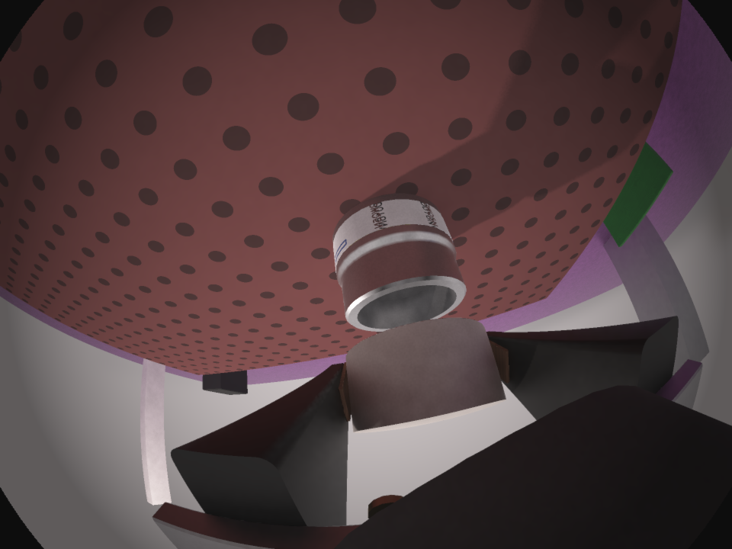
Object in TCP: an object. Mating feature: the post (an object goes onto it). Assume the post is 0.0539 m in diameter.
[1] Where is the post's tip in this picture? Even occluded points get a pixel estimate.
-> (407, 310)

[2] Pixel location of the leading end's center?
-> (416, 350)

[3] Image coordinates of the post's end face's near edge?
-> (401, 284)

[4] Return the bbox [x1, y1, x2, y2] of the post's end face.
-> [348, 279, 464, 331]

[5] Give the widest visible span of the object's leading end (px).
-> 142

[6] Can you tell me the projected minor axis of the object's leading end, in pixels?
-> 45

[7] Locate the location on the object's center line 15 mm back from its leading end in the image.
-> (423, 385)

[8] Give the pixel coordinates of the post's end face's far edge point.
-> (411, 327)

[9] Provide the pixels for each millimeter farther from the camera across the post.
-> 0.8

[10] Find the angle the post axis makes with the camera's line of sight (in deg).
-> 69

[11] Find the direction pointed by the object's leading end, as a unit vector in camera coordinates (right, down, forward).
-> [-0.12, -0.80, 0.59]

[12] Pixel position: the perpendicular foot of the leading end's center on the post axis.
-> (417, 350)

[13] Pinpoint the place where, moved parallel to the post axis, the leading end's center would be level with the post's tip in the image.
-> (407, 310)

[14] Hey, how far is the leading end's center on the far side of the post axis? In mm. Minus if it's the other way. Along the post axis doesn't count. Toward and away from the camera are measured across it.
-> 0

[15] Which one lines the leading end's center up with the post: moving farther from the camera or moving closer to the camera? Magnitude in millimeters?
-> 0 mm

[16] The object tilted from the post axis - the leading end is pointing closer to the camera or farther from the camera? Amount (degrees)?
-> 6° farther

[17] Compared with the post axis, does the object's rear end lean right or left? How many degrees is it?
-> 1° left

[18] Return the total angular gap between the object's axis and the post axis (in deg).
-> 6
